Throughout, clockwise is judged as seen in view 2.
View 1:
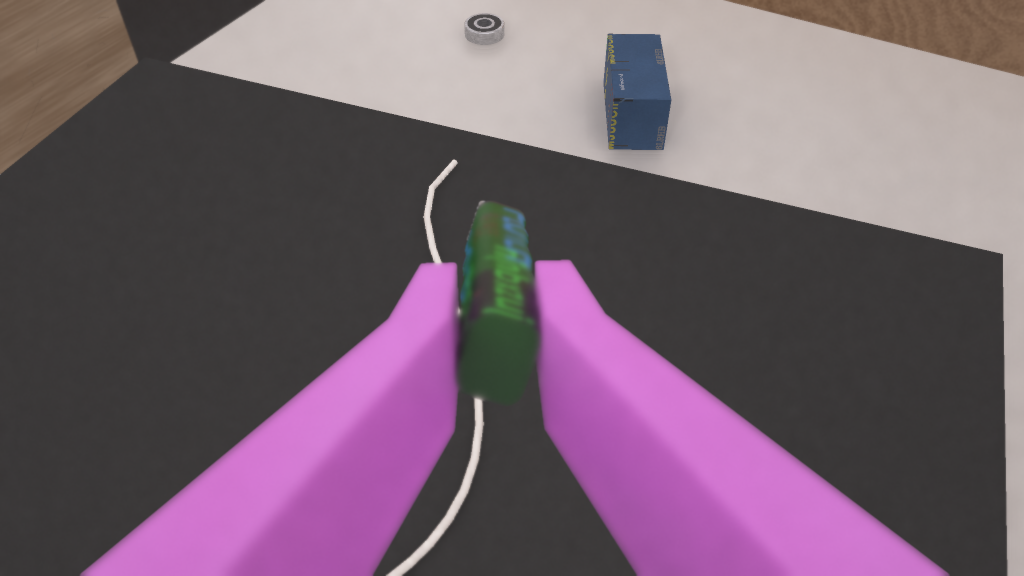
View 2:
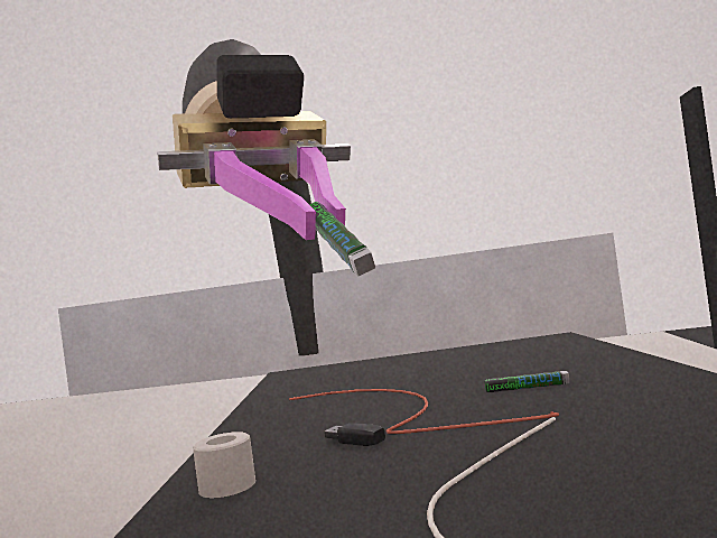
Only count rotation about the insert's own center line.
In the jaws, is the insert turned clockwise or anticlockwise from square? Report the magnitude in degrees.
anticlockwise, 19.6°
